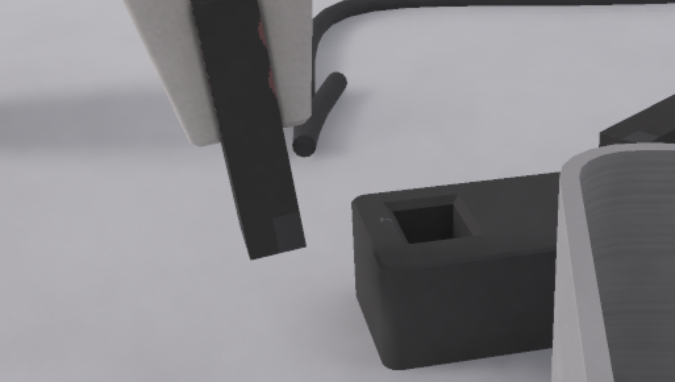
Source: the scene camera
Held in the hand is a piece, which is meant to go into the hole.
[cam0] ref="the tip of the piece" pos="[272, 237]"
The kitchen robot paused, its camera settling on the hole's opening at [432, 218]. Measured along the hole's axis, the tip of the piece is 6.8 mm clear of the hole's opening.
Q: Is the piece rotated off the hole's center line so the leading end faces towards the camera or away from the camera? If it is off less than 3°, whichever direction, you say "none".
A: none
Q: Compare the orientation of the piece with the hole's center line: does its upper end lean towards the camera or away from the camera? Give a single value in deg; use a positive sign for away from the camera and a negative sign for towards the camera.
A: -1
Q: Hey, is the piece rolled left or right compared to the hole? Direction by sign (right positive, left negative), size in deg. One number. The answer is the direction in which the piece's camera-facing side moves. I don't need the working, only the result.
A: 2
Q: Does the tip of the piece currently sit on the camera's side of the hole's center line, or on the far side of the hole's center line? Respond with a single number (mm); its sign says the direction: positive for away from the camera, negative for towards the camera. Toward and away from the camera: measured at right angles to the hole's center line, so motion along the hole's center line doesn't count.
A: -18.9
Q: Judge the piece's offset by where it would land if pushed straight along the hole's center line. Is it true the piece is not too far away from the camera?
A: Yes
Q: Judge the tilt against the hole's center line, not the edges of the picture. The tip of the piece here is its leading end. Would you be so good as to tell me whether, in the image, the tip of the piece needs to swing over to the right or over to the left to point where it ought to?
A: It needs to swing 6° over to the left.
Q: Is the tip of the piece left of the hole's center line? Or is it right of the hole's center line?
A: left
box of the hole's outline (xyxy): [392, 197, 475, 240]
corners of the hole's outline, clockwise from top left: [392, 204], [453, 197], [475, 232], [410, 240]
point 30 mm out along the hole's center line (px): [430, 78]
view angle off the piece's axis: 63°
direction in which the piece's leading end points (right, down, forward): [0.13, 0.87, 0.48]
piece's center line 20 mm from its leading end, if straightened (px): [264, 137]
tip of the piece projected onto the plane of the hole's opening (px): [275, 269]
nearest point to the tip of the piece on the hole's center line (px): [432, 187]
